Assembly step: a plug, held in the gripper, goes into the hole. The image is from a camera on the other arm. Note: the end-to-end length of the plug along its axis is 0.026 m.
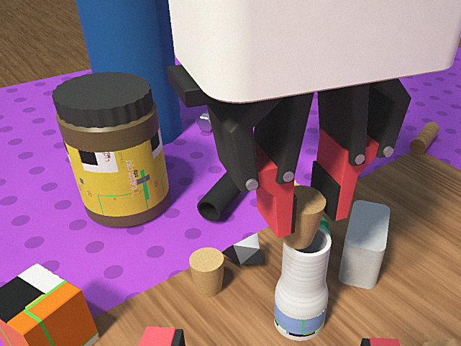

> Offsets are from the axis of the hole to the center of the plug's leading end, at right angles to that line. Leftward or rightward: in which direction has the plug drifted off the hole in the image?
Leftward

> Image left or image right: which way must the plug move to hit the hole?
Image right

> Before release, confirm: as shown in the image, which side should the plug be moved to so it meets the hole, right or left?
Right

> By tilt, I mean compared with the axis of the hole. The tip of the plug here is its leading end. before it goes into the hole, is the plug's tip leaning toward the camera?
no

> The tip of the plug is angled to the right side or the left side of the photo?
It is angled to the left side.
